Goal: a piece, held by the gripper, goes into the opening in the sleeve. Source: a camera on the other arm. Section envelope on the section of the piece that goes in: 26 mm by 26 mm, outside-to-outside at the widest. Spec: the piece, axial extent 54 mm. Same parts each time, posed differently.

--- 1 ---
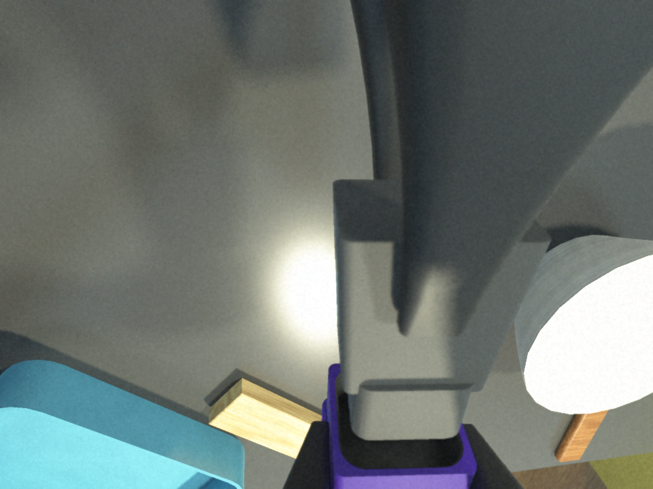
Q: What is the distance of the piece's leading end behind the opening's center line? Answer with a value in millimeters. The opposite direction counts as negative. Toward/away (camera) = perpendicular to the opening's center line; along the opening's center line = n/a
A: 0

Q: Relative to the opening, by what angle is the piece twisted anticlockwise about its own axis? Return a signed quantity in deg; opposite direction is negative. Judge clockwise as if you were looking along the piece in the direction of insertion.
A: 0
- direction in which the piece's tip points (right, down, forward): [-0.03, 0.85, 0.53]

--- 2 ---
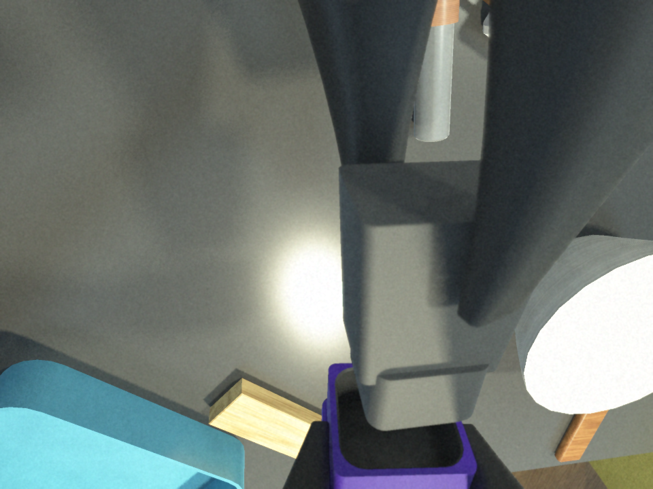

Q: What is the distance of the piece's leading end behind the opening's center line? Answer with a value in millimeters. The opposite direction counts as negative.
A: +1

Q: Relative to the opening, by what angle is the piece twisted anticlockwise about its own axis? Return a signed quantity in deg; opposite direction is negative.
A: +6
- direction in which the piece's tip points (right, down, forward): [-0.02, 0.84, 0.54]
